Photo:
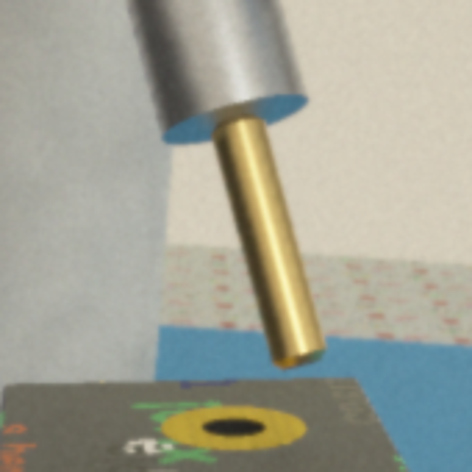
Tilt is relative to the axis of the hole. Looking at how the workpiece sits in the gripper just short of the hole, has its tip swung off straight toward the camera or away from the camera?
Its tip has swung 20° toward the camera.
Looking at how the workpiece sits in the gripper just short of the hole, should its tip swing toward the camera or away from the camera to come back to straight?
Its tip should swing 20° away from the camera.
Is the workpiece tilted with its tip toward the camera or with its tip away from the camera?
It's tilted 20° with its tip toward the camera.
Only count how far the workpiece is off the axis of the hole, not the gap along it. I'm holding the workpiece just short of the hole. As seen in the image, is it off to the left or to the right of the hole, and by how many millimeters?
To the right, 5 mm
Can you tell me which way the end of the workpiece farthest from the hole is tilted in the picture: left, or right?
Left
